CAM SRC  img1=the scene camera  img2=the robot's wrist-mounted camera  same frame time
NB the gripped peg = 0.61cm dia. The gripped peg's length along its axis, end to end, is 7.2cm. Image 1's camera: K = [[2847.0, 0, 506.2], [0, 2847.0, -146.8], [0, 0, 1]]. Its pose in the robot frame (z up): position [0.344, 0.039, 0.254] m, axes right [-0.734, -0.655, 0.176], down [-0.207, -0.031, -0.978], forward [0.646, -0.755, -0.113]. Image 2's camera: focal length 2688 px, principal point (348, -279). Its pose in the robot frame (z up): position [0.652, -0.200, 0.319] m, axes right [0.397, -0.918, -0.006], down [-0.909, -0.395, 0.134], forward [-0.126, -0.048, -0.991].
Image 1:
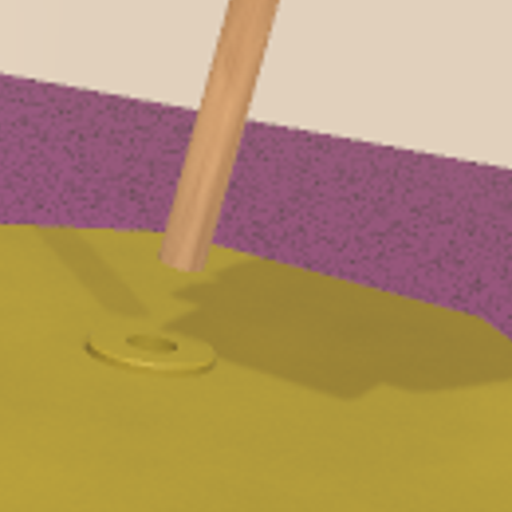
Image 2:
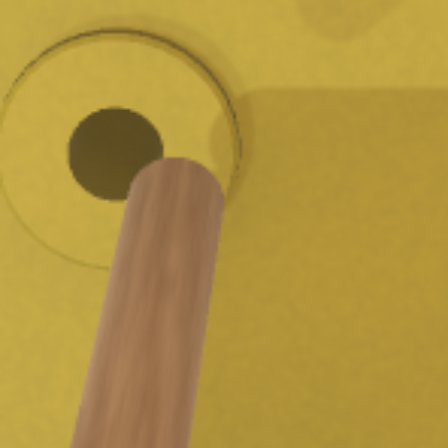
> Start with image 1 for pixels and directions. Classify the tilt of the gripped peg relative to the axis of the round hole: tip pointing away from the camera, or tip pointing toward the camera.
away

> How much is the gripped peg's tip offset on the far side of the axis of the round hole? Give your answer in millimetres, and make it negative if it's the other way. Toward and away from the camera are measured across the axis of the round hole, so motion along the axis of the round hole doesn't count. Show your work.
Image 1: tip at (181, 261), round hole at (152, 343)
Image 2: tip at (176, 201), round hole at (115, 154)
Let g be the gap along the axis, d the offset away from image 1's camera, and s the offset to the right in image 1
s ≈ 1.9 mm
In image 1 it looks 10.7 mm out along the axis: 0.95 g + 0.3 d = 10.7
In image 2 it looks 4.5 mm across the axis (right is positive): 0.77 d + 0.64 s = 4.5
Solving: g = 9.9 mm, d = 4.3 mm
Answer: 4.3
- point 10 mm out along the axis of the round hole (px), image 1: (165, 267)
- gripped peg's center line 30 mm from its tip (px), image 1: (242, 41)
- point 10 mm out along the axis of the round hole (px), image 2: (101, 200)
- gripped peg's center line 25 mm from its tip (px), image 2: (140, 393)
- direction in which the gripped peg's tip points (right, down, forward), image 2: [0.02, -0.24, 0.97]
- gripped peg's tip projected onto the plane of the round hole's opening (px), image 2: (186, 156)
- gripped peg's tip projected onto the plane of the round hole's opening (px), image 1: (168, 335)
